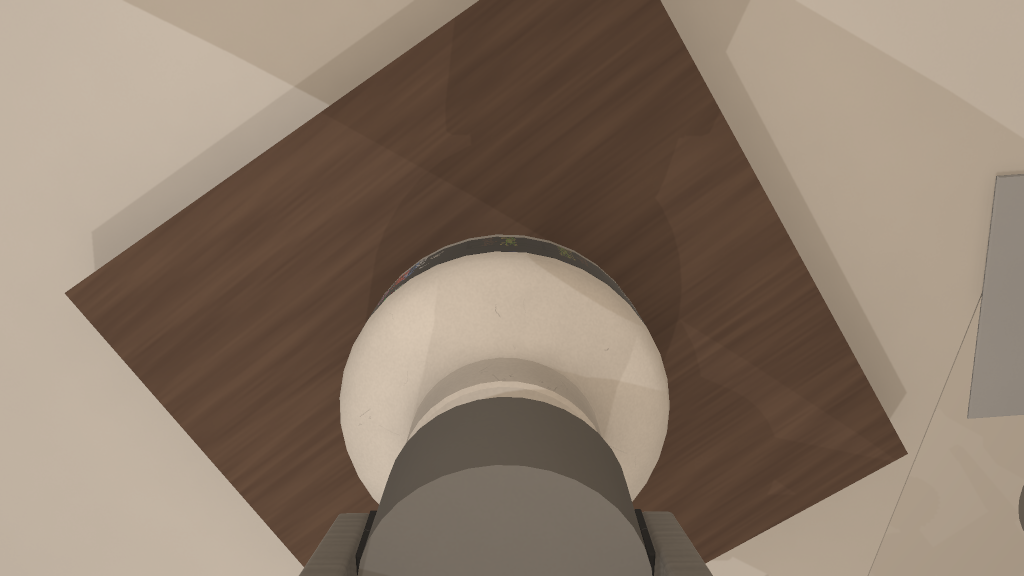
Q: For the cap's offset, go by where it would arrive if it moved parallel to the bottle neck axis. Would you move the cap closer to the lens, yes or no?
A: Yes
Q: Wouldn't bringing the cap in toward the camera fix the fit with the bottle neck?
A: Yes
